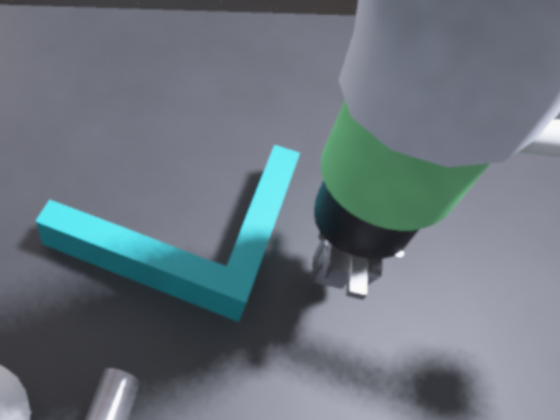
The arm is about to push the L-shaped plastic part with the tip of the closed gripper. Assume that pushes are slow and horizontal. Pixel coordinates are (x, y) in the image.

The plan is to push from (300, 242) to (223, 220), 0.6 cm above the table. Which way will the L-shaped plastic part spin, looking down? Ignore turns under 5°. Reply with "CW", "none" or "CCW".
CCW
